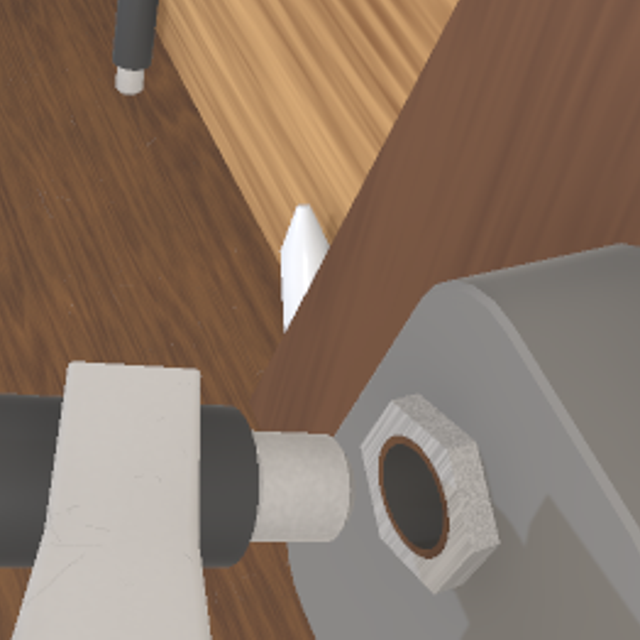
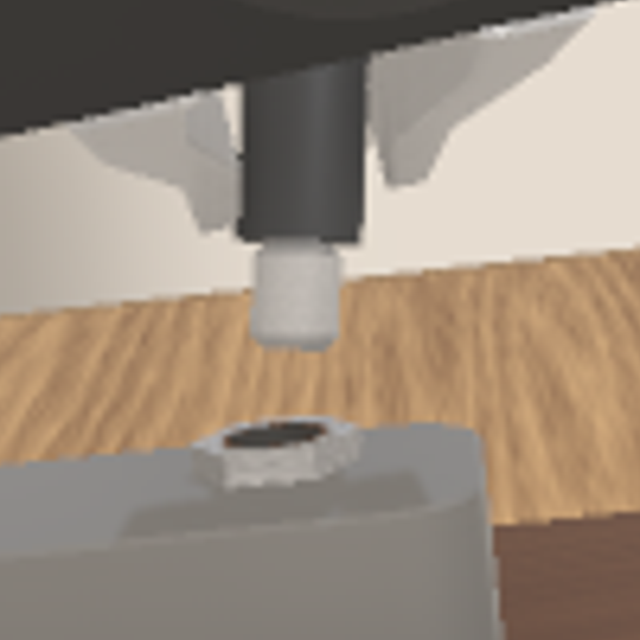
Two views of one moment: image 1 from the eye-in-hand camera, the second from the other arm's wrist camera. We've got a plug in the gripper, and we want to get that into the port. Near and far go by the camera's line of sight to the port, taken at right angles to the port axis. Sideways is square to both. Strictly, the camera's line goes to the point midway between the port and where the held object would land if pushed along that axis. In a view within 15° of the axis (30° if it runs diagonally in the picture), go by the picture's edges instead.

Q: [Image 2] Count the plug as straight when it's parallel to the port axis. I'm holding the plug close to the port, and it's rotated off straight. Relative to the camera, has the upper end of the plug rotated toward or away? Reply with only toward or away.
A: away
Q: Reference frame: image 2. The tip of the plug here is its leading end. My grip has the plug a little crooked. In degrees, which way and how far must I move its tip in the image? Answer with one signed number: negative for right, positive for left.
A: -9°
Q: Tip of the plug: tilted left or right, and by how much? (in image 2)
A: Left by 9°
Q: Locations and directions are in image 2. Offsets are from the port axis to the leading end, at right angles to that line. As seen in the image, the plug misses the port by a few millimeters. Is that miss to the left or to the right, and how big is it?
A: To the right, 3.6 mm
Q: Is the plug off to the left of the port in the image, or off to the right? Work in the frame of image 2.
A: It's off to the right.
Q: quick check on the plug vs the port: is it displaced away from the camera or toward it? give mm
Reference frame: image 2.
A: away from the camera, 1.8 mm
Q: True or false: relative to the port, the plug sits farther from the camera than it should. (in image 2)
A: True
